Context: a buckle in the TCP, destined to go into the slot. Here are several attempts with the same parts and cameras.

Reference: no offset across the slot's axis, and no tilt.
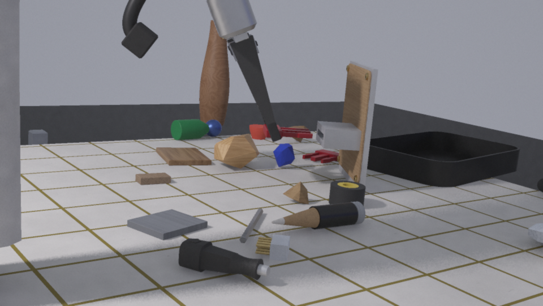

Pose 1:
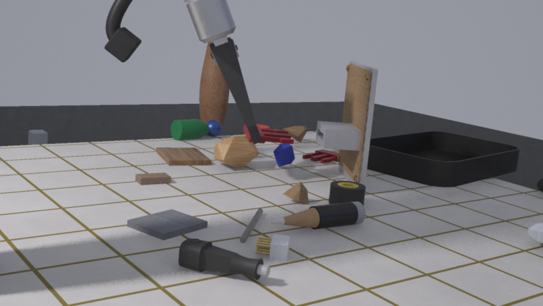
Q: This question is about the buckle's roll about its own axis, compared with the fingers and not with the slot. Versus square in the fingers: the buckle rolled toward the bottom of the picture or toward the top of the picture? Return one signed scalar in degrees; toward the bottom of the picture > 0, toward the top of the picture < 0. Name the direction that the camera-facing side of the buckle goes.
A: 8
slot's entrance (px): x=320, y=134
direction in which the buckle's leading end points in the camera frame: [0.97, 0.09, 0.24]

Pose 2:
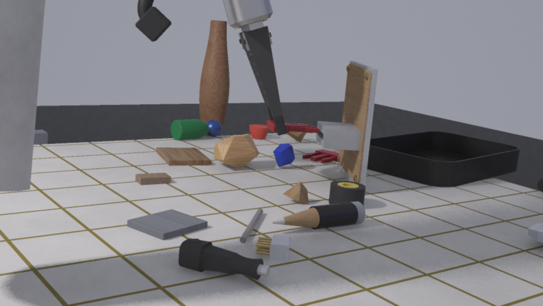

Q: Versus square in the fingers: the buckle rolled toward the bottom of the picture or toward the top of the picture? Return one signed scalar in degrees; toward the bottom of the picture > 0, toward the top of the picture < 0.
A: 0
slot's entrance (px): x=320, y=134
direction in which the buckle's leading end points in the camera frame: [0.98, 0.06, 0.20]

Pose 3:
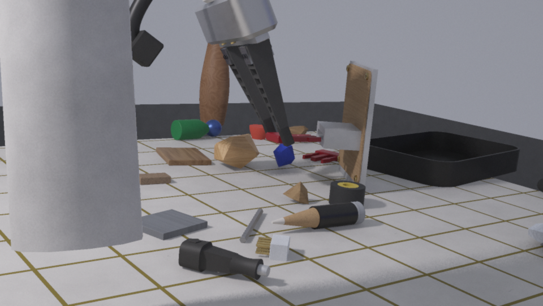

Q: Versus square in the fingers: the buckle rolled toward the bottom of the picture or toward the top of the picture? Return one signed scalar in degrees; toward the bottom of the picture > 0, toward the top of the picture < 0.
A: 0
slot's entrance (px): x=320, y=134
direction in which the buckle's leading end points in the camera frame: [0.95, 0.00, 0.32]

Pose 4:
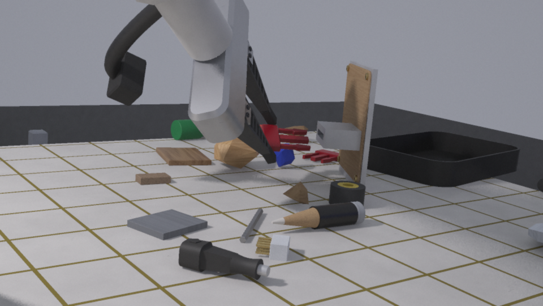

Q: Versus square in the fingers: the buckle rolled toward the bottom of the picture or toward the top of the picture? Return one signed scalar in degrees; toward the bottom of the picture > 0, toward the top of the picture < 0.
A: -20
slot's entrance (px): x=320, y=134
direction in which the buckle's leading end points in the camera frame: [0.98, 0.07, 0.16]

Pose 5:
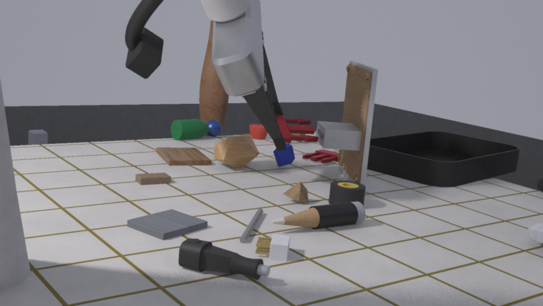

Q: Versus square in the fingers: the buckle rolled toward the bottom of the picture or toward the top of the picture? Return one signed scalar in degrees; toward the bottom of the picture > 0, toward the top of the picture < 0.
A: -1
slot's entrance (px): x=320, y=134
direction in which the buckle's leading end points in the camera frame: [0.93, 0.04, 0.37]

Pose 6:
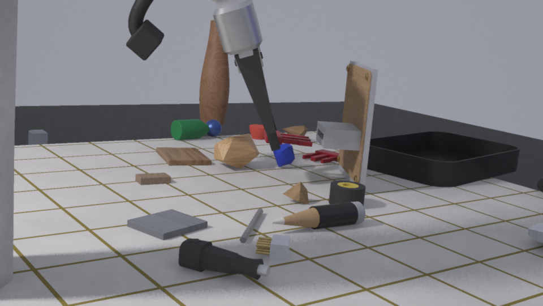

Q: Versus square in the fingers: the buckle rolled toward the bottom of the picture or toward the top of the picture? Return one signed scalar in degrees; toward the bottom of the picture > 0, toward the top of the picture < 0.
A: -7
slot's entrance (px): x=320, y=134
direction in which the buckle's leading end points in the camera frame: [0.99, 0.12, 0.10]

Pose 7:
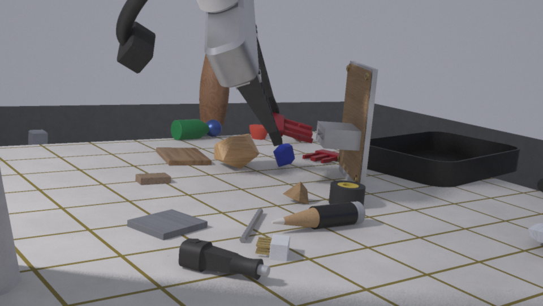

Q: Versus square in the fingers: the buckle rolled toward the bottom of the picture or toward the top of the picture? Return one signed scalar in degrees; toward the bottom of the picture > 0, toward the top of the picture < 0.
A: -11
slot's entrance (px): x=320, y=134
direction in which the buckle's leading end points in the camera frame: [0.95, 0.28, 0.12]
